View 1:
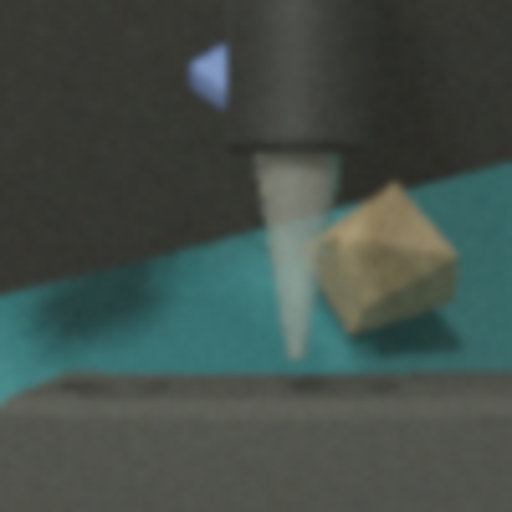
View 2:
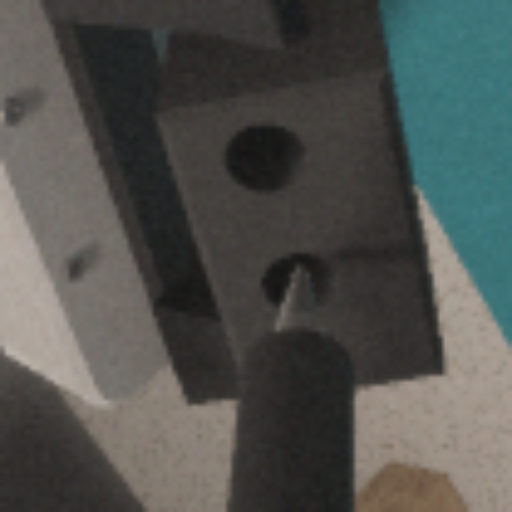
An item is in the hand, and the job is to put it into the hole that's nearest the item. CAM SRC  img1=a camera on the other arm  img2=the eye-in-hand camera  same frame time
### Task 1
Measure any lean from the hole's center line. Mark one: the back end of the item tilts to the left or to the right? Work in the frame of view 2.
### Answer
left
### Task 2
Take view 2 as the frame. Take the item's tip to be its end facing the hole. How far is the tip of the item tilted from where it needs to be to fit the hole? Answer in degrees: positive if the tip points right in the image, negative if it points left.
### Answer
+2°
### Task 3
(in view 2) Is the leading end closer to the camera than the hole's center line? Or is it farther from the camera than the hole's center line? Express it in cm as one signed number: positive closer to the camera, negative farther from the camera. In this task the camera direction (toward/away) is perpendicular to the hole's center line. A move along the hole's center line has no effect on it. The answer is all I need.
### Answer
0.50
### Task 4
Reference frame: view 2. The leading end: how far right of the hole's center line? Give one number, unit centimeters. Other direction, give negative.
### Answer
0.04
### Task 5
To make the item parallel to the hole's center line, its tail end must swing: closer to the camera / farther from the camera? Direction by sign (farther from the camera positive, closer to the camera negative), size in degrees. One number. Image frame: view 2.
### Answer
-1
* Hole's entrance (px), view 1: x=345, y=387
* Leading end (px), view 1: x=296, y=357
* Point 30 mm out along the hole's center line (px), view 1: x=343, y=84
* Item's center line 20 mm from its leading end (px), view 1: x=297, y=156
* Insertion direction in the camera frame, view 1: [0.01, 0.99, -0.14]
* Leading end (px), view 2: x=302, y=269
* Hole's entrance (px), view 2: x=299, y=283
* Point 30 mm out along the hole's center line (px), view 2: x=301, y=426
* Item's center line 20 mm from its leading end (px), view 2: x=297, y=364
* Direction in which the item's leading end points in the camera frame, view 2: [0.05, -0.56, 0.82]
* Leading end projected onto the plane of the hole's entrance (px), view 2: x=302, y=257
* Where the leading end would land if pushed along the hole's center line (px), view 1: x=296, y=386
